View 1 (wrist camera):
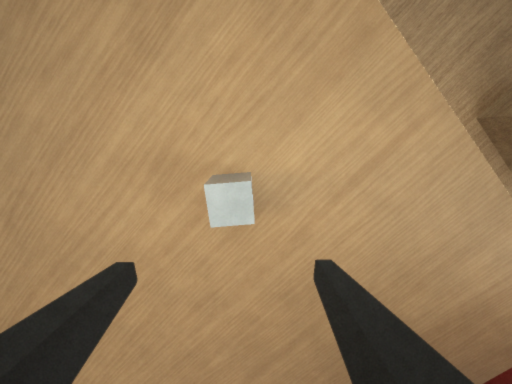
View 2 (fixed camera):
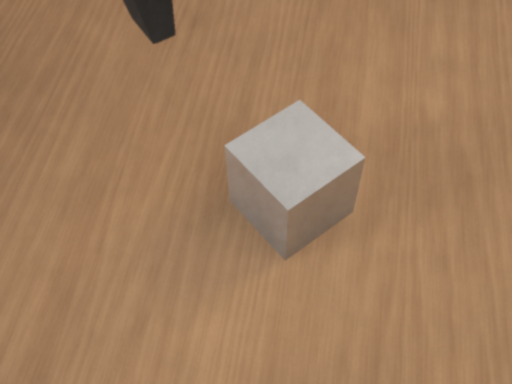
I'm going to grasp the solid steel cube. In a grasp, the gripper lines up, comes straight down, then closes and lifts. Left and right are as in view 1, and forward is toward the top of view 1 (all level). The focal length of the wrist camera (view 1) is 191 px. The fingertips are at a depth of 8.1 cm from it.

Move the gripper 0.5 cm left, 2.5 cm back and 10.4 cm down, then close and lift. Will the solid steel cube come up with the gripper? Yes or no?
Yes

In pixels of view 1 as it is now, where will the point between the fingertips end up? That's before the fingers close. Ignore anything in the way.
[235, 219]

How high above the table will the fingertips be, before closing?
1.7 cm

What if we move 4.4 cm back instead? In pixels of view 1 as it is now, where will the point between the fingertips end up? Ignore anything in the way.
[230, 345]

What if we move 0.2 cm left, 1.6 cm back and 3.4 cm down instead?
[230, 253]
